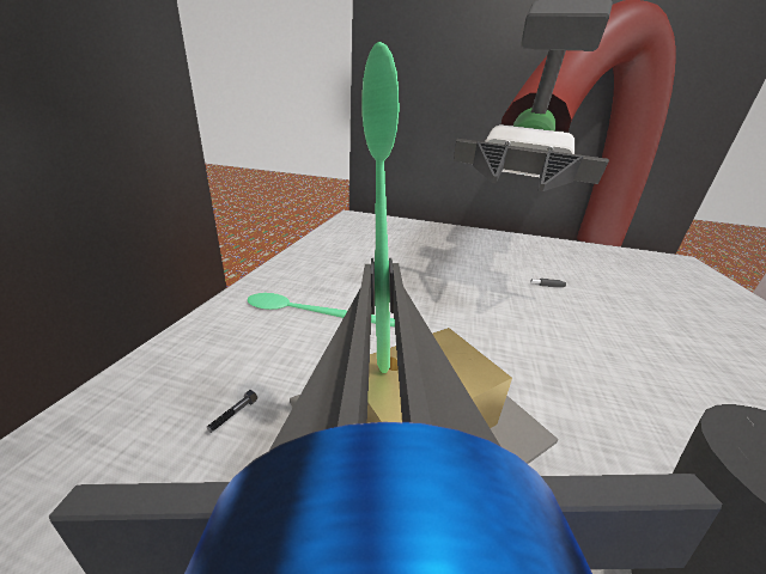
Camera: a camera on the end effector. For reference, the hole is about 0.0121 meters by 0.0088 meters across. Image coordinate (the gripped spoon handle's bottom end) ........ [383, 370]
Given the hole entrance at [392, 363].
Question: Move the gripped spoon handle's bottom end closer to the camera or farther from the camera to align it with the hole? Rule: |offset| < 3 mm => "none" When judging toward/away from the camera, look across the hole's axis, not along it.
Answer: farther

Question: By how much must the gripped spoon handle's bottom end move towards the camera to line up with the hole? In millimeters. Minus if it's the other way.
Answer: -7

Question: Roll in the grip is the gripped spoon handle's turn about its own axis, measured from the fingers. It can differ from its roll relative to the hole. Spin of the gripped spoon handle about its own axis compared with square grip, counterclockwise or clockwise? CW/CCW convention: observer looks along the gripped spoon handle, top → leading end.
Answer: counterclockwise

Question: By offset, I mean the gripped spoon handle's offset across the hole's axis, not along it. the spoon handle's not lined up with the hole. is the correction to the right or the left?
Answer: to the right

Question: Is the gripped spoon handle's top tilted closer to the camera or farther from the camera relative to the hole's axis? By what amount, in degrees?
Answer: farther, 3°

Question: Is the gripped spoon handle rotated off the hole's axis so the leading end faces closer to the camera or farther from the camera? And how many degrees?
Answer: closer, 3°
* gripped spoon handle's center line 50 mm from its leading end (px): [382, 289]

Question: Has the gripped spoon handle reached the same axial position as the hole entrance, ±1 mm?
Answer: yes
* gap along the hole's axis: 0 mm
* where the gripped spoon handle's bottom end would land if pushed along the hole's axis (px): [383, 370]
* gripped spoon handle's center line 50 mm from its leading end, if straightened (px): [390, 292]
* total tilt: 6°
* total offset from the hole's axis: 8 mm
